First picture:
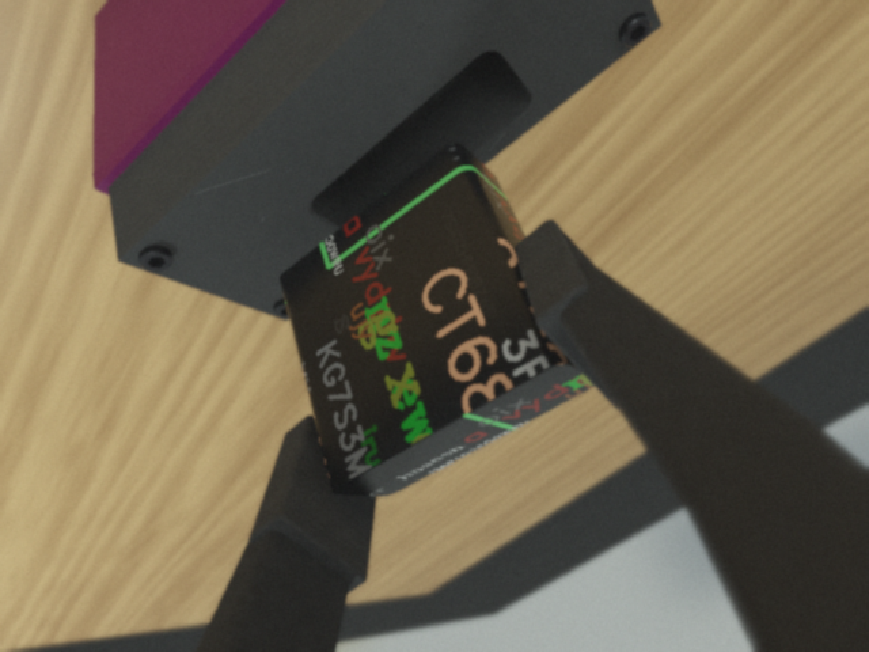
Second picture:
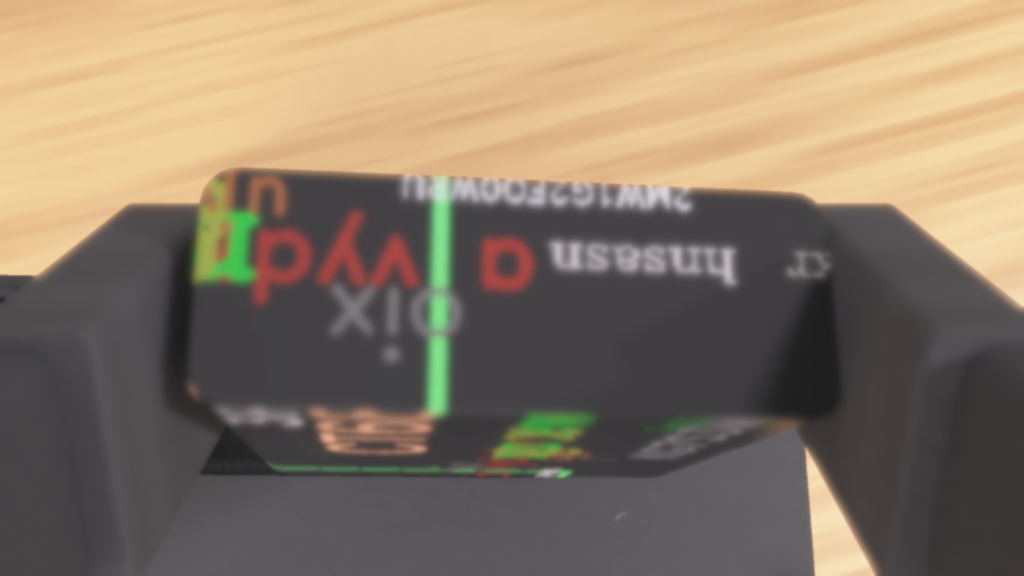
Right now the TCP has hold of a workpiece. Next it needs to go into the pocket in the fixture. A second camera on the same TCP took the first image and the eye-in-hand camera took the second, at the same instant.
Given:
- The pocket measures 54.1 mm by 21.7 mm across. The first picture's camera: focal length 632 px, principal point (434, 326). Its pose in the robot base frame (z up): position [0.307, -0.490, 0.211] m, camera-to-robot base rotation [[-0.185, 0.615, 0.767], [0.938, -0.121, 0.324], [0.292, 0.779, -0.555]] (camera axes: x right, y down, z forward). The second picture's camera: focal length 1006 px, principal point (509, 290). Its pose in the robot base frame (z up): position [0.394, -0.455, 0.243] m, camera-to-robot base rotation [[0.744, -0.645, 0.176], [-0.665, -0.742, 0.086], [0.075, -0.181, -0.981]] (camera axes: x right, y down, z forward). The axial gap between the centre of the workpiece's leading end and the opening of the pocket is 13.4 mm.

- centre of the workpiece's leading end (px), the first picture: (386, 230)
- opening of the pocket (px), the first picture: (420, 154)
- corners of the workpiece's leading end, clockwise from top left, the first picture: (273, 278), (455, 137), (501, 181), (331, 302)
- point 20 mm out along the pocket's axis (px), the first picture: (451, 217)
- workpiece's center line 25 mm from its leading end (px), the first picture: (419, 322)
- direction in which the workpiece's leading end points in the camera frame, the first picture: [-0.31, -0.83, 0.47]
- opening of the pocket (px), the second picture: (368, 398)
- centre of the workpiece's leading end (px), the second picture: (474, 399)
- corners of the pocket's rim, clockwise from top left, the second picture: (179, 320), (558, 327), (560, 477), (165, 474)
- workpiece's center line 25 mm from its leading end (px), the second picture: (493, 359)
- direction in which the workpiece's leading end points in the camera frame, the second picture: [-0.12, 0.27, 0.96]
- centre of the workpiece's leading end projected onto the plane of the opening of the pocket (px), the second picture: (470, 414)
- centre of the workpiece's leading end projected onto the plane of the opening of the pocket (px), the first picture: (368, 188)
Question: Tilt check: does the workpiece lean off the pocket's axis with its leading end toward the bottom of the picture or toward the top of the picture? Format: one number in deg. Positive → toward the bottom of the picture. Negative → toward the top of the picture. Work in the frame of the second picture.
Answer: 0
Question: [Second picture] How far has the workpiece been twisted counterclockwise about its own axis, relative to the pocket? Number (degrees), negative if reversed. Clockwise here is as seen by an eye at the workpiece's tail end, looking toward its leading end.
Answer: 0
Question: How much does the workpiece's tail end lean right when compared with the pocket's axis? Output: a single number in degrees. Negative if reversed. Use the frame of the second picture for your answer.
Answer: 2
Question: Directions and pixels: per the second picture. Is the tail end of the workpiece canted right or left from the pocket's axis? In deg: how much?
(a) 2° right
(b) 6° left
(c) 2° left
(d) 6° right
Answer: a
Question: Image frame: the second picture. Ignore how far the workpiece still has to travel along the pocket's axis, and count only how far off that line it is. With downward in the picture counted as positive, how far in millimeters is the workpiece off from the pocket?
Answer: +2.1 mm
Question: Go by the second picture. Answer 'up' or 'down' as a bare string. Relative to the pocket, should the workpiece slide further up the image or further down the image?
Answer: up
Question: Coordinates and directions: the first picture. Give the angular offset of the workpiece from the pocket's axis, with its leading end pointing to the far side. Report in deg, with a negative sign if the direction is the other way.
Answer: -1
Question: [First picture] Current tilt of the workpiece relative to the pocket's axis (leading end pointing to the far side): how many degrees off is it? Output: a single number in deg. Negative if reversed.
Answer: -1
